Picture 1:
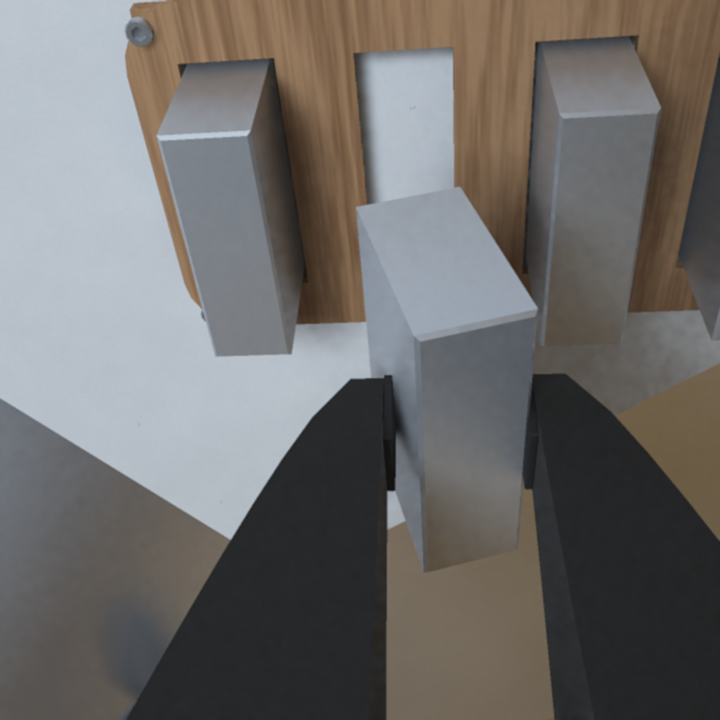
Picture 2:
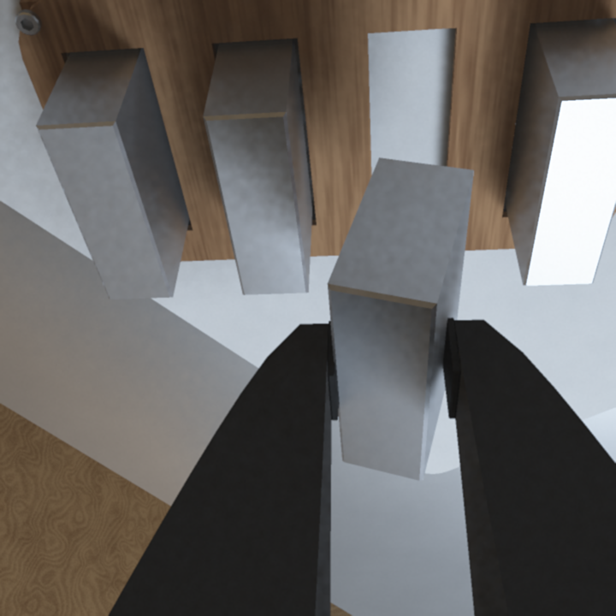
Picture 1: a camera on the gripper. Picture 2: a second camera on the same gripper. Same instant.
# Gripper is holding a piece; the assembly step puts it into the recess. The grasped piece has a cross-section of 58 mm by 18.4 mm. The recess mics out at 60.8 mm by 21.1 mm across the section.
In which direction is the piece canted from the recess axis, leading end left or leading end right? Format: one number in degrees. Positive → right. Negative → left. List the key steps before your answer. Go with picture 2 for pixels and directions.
Leading end at (421, 267)
30 mm back along its center line: (388, 373)
If it were straight, that would be at (431, 376)
The difference has a component of 42.5 px left
At about 5.14 px/mm, that's 42.5 / 5.14 = 8.3 mm
Its rear end leans asin(8.3 / 30) = 16° that way, so its leading end points right
Answer: 16
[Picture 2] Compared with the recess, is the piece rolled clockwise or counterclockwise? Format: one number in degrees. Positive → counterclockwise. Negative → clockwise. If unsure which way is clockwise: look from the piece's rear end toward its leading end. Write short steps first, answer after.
Across its leading end, its midline runs from (383, 260) to (459, 273)
Matched to the recess, that would run from (383, 261) to (459, 273)
So it's rolled about 0°
Answer: 0
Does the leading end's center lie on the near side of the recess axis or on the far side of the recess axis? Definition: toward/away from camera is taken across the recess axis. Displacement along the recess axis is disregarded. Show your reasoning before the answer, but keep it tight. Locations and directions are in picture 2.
Picture 2: leading end at (421, 267), recess at (410, 136)
Picture 1: leading end at (412, 324), recess at (409, 175)
Let g be the gap along the axis, d the offset away from picture 2's camera, and s the offset to the right in picture 2
s ≈ -0.4 mm
In picture 2 it looks 28.4 mm out along the axis: 0.58 g + 0.81 d = 28.4
In picture 1 it looks 28.1 mm out along the axis: 0.51 g - 0.85 d + 0.12 s = 28.1
Solving: g = 51.8 mm, d = -2.0 mm
Answer: Near side
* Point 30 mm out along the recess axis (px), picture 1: (409, 251)
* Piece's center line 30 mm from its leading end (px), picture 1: (462, 434)
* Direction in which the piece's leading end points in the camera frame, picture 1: [-0.24, -0.65, 0.73]
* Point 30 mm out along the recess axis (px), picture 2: (417, 210)
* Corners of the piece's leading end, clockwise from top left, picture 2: (383, 158), (470, 170), (450, 353), (383, 340)
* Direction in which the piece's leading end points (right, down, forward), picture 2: [0.31, -0.73, 0.61]
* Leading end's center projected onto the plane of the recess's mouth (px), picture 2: (408, 130)
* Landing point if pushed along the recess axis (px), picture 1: (412, 182)
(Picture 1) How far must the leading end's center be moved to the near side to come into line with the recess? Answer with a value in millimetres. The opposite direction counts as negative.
1.9
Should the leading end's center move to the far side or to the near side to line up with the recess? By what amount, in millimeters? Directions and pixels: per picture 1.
Near side, 1.9 mm
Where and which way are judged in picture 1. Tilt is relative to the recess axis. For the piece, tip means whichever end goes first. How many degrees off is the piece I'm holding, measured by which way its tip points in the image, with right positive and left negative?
-16°
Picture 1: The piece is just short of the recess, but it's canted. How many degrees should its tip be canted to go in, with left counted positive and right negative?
-16°
